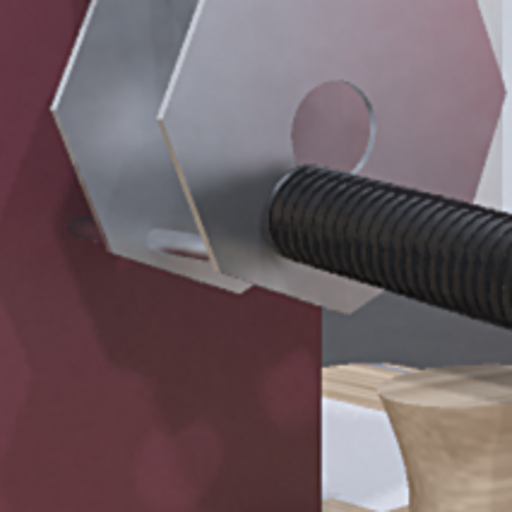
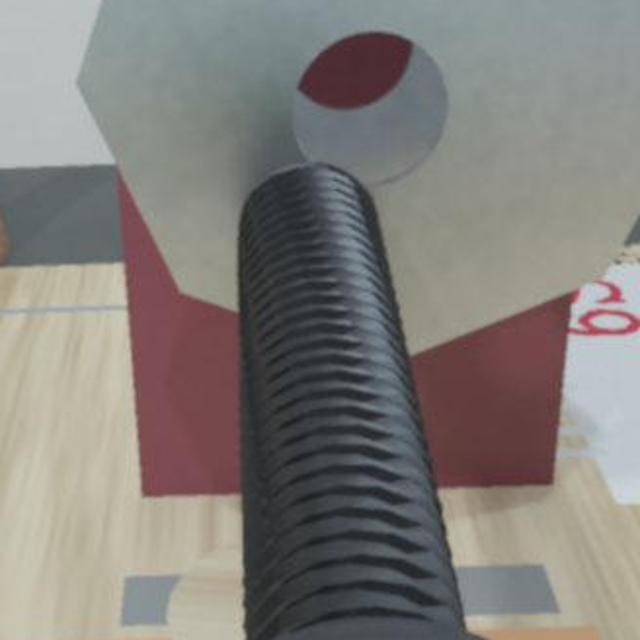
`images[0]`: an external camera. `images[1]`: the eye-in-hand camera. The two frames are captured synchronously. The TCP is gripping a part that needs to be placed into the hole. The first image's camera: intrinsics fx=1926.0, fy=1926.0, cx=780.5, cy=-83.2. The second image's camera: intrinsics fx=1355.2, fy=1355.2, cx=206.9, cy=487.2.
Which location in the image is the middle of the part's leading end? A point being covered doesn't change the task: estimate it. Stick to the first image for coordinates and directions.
(302, 211)
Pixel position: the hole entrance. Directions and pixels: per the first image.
(334, 131)
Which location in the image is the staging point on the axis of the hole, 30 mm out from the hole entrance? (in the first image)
(429, 140)
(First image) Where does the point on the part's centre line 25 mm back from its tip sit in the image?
(380, 234)
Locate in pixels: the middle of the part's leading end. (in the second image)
(307, 225)
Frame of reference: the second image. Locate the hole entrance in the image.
(370, 111)
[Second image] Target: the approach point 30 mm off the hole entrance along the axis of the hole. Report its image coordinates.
(394, 183)
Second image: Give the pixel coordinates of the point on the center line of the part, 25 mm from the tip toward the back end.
(317, 311)
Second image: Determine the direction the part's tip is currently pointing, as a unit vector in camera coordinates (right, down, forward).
[0.01, -0.58, 0.81]
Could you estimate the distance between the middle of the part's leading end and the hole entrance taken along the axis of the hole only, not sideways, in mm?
1 mm
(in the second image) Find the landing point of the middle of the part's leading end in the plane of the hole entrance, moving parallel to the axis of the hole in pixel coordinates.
(306, 222)
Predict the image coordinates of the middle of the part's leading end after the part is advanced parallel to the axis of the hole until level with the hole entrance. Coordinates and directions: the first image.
(299, 211)
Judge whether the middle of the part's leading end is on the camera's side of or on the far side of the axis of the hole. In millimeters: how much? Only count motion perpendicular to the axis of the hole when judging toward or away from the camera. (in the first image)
Camera's side, 6 mm
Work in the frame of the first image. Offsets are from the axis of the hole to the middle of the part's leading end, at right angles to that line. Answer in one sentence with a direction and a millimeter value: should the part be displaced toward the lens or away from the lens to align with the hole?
It should be displaced 6 mm away from the lens.
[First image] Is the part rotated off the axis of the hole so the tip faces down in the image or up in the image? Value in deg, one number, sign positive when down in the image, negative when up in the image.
-5
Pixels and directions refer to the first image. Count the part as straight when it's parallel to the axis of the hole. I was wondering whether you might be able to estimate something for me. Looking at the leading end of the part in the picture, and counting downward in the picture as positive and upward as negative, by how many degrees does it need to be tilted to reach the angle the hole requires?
+5°
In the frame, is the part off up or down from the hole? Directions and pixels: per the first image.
down
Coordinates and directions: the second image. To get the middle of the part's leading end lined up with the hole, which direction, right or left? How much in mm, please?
Right, 12 mm
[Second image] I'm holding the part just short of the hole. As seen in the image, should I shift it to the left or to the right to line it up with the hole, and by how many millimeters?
To the right, 12 mm
